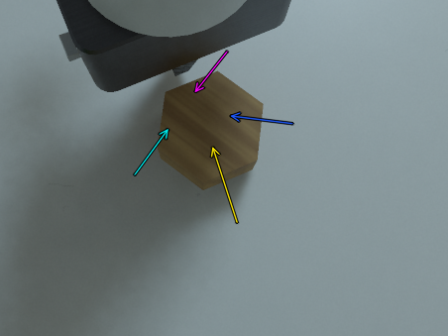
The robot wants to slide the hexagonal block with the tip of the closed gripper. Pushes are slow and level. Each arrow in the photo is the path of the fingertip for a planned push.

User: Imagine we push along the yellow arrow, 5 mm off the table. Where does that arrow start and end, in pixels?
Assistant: From [237, 222] to [212, 147]

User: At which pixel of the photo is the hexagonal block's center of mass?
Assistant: [210, 132]

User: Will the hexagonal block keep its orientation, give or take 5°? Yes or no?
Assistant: Yes
